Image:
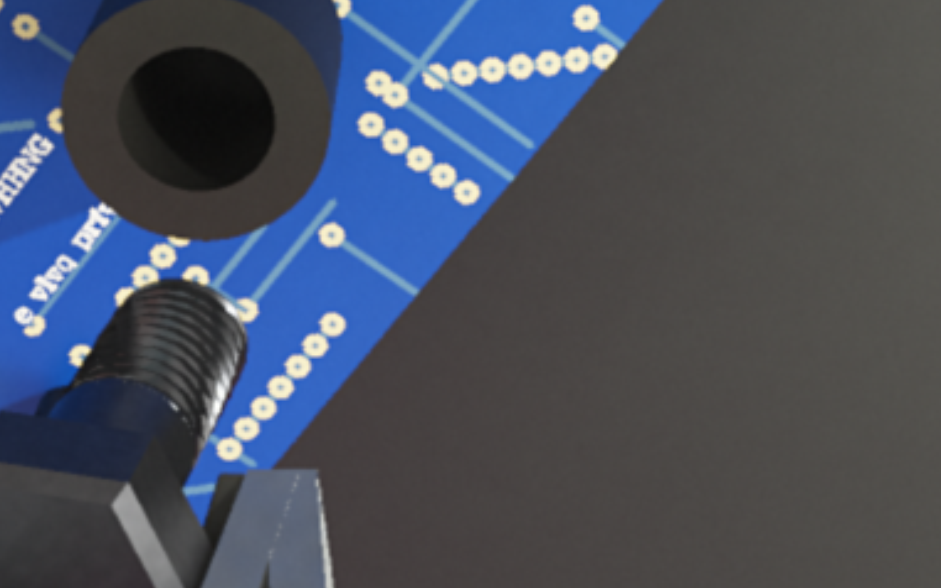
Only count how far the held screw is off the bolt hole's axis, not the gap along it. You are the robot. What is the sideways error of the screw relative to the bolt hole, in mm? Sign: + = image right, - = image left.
+2.6 mm

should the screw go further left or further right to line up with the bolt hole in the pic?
further left

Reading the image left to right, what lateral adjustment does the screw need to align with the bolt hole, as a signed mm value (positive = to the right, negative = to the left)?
-2.6 mm

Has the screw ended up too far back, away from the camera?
Yes

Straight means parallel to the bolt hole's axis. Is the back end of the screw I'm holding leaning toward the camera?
No.

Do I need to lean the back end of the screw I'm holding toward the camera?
Yes.

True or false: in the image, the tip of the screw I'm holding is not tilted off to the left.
True

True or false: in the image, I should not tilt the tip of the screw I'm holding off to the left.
False

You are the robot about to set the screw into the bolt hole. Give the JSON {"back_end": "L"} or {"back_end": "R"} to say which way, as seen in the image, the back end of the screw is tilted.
{"back_end": "L"}
